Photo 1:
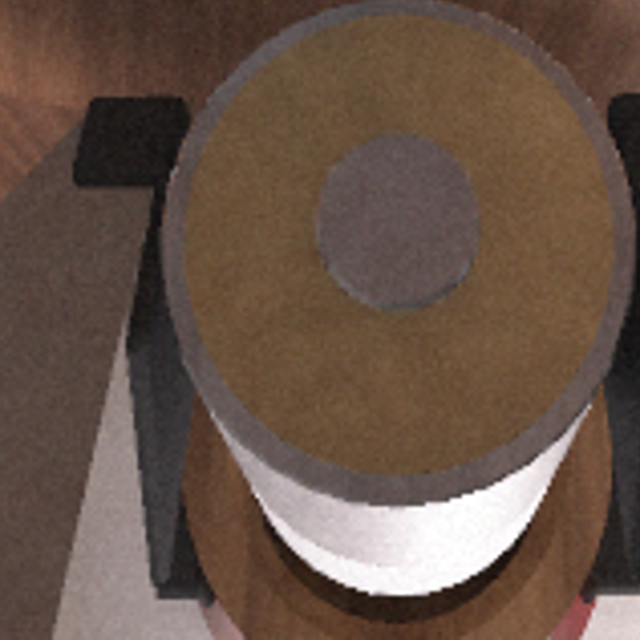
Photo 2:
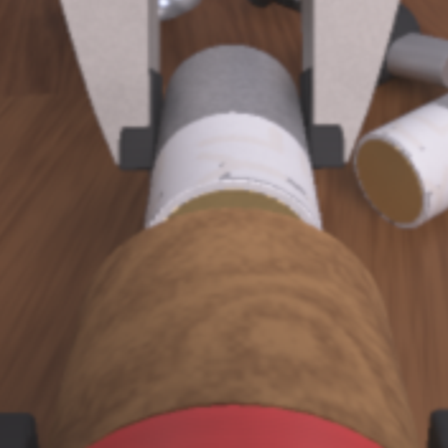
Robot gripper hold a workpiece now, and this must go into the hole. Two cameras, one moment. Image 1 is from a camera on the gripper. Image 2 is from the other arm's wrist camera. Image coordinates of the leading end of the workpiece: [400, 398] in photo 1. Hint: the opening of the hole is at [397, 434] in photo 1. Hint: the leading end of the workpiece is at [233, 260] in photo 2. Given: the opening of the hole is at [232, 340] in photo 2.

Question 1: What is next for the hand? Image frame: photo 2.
It's lined up and straight, so push it straight in.

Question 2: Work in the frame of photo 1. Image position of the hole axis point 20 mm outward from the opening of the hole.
[397, 391]

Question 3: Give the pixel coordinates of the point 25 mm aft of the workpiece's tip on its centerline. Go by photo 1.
[399, 327]

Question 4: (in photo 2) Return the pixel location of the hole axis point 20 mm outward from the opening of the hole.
[231, 247]

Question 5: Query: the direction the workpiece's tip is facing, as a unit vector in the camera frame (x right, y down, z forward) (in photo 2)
[0.01, 0.39, -0.92]

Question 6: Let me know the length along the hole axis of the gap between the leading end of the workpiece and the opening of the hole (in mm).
16.8

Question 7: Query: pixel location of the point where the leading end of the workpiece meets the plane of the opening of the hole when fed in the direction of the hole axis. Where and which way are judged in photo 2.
[234, 340]

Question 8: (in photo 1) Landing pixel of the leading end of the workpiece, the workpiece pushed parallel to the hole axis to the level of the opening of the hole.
[400, 434]
